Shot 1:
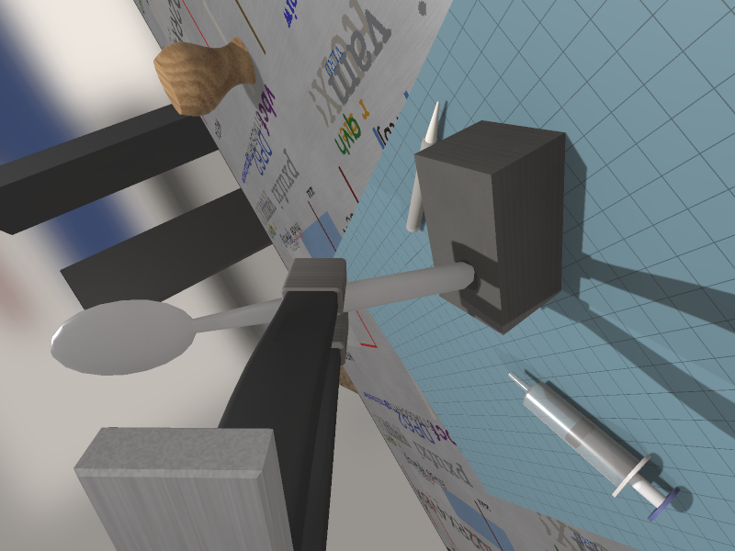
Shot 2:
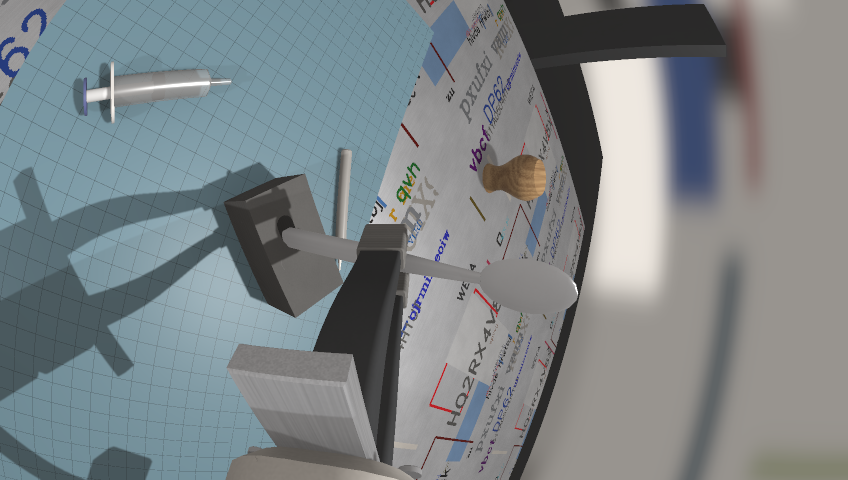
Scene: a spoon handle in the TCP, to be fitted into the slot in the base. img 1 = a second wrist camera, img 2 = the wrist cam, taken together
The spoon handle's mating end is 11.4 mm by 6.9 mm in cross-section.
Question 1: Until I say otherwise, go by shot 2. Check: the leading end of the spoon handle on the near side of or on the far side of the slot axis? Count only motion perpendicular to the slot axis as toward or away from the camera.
Near side

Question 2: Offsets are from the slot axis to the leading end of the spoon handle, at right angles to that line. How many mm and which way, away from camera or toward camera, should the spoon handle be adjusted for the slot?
1.2 mm away from the camera.

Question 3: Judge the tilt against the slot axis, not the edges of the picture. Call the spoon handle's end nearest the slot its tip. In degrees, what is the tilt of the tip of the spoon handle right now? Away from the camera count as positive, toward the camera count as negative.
-20°

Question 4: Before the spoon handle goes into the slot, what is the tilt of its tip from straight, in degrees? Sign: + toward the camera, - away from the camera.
+20°

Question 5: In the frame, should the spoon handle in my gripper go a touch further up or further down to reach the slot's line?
up

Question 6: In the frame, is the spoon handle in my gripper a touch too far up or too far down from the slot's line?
down

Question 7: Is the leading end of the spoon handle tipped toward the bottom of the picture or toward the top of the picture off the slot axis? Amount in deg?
Up, 4 degrees

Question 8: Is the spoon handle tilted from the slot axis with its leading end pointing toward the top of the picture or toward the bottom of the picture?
Up
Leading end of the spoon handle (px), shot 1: [471, 273]
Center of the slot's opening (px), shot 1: [468, 275]
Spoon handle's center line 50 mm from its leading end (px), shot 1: [351, 296]
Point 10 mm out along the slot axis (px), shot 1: [450, 287]
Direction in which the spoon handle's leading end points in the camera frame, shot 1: [0.95, -0.17, 0.27]
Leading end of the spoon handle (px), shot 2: [285, 236]
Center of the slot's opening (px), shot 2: [286, 228]
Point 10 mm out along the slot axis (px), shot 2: [295, 229]
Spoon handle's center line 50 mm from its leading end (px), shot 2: [364, 254]
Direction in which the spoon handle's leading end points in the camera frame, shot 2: [-0.93, -0.17, 0.32]
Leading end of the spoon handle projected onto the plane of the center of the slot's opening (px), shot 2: [284, 236]
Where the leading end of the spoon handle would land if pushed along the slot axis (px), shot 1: [473, 272]

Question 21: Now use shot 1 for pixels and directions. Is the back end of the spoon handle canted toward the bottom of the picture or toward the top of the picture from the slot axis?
Up

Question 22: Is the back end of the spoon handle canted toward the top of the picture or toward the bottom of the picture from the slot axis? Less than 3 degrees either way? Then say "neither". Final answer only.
Up

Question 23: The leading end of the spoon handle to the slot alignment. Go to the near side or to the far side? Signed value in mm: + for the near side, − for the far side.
-4.4

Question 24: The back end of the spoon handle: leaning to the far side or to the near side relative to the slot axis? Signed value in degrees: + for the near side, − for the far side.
0
